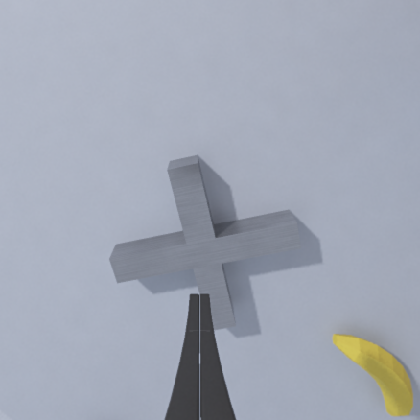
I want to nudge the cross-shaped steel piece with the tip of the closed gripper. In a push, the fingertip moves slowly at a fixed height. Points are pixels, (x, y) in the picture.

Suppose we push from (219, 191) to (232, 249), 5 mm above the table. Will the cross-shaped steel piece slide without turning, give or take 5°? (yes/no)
no
